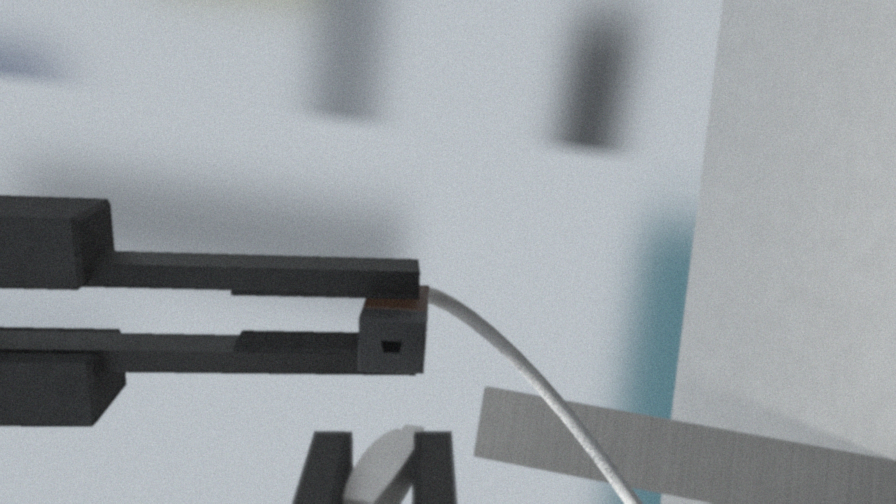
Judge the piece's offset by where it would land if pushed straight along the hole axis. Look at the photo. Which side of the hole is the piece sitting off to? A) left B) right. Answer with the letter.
B
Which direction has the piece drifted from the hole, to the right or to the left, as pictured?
It has drifted to the right.
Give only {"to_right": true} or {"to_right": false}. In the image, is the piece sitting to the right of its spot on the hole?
{"to_right": true}
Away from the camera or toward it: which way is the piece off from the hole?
away
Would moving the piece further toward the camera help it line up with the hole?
Yes
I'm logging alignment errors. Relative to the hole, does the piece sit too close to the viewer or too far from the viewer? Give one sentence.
It sits too far from the viewer.
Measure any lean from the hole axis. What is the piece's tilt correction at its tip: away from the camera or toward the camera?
The tip needs 5° toward the camera.
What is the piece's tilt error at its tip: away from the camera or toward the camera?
The tip is off by 5° away from the camera.
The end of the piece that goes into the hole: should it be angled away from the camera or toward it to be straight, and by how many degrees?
Toward the camera, 5°
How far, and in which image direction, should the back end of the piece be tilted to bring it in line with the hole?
14° to the right
